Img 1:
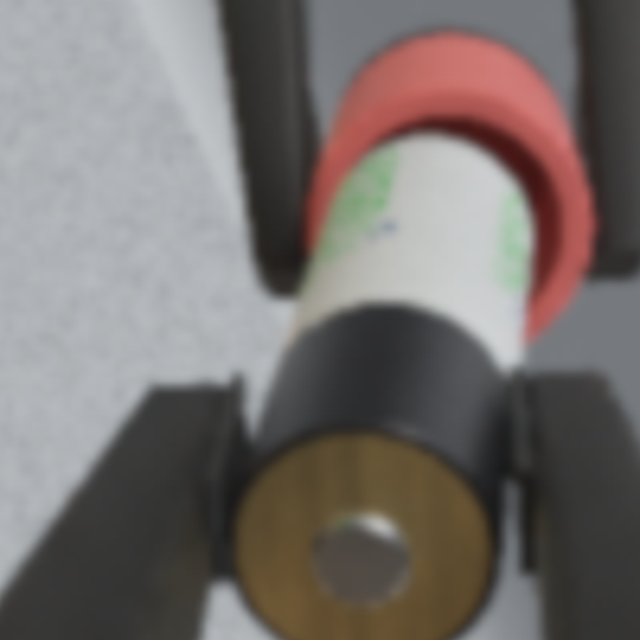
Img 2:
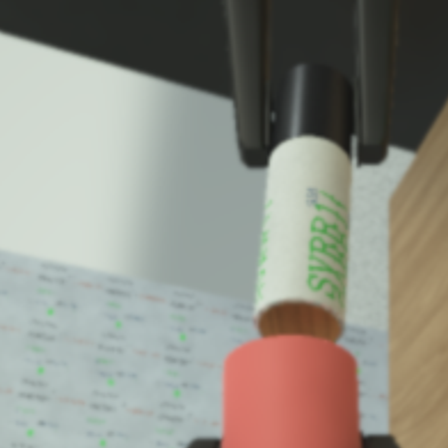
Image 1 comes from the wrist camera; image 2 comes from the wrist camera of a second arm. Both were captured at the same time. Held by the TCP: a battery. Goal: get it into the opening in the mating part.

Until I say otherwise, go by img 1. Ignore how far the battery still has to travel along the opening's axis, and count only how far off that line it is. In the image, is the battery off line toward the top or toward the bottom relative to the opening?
Toward the top

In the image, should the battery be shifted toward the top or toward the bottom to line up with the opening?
Toward the bottom

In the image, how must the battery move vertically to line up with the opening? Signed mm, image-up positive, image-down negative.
-0.8 mm

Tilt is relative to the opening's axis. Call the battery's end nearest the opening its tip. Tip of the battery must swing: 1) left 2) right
1

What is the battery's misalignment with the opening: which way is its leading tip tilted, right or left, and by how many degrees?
Right, 4 degrees

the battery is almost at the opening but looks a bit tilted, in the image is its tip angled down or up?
its tip is angled up.

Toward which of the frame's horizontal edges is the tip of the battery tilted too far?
Toward the top edge

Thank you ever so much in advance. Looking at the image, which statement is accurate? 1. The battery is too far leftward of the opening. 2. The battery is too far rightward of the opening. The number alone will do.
1

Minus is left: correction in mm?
1.4 mm

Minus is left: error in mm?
-1.4 mm
